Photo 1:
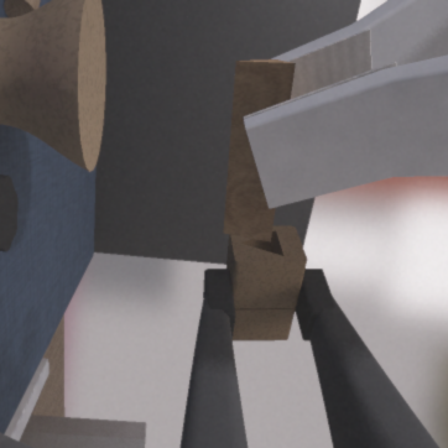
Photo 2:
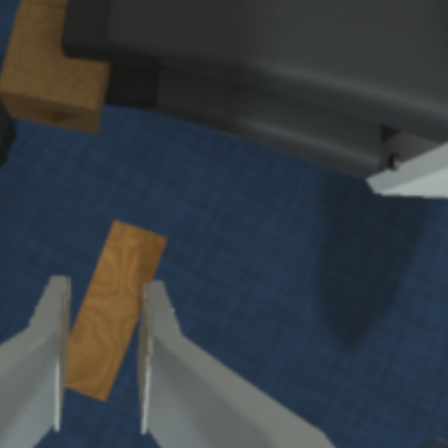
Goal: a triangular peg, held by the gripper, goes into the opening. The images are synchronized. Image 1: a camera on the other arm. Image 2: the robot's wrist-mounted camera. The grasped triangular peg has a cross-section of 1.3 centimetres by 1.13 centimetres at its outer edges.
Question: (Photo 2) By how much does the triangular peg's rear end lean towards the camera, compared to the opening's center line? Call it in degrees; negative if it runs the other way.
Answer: 1
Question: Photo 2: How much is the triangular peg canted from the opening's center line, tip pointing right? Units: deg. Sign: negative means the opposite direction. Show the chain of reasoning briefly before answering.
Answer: Tip at (141, 230)
30 mm back along its center line: (97, 347)
If it were straight, that would be at (117, 353)
The difference has a component of 20.9 px left
At about 4.3 px/mm, that's 20.9 / 4.3 = 4.9 mm
Its rear end leans asin(4.9 / 30) = 9° that way, so its tip points right
Final answer: 9
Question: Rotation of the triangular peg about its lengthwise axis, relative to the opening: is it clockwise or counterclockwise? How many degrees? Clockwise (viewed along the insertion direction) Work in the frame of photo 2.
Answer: Counterclockwise, 6°
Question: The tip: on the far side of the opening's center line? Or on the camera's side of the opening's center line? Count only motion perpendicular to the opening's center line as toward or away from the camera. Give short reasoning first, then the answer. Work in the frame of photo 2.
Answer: Photo 2: tip at (141, 230), opening at (49, 113)
Photo 1: tip at (250, 232), opening at (266, 242)
Let g be the gap along the axis, d the offset away from photo 2's camera, and s the offset to the right in photo 2
s ≈ 26.5 mm
In photo 2 it looks 22.5 mm out along the axis: 0.97 g + 0.23 d - 0.02 s = 22.5
In photo 1 it looks -4.8 mm across the axis (right is positive): -0.98 d + 0.2 s = -4.8
Solving: g = 21.3 mm, d = 10.3 mm
Final answer: Far side
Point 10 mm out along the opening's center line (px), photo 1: (270, 218)
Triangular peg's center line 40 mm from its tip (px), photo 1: (268, 65)
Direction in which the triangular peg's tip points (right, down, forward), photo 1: [-0.01, 0.85, 0.53]
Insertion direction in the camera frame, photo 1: [0.00, 0.75, 0.66]
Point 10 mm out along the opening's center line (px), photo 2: (39, 155)
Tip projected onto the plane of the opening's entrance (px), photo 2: (157, 145)
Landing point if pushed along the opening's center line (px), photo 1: (242, 291)
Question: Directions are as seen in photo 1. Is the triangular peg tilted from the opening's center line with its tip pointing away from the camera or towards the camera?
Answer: Towards
